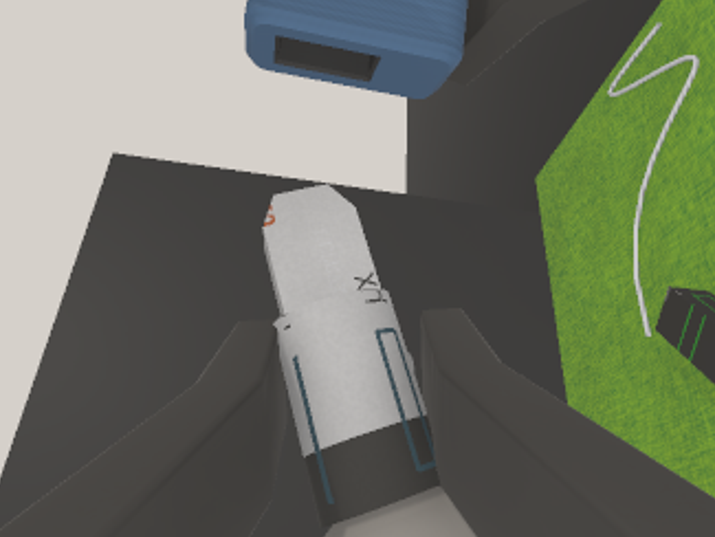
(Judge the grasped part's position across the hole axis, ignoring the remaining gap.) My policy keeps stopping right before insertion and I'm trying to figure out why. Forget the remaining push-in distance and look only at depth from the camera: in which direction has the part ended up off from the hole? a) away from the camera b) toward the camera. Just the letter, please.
a
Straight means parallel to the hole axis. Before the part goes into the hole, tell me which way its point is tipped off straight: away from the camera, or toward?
Away
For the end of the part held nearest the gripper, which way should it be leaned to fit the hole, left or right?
left
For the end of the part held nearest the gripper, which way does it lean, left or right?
right
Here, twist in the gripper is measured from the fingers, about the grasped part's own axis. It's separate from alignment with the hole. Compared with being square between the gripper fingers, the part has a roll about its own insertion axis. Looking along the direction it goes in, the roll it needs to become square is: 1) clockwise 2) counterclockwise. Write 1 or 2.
2
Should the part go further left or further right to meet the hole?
right
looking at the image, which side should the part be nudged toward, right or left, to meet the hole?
right
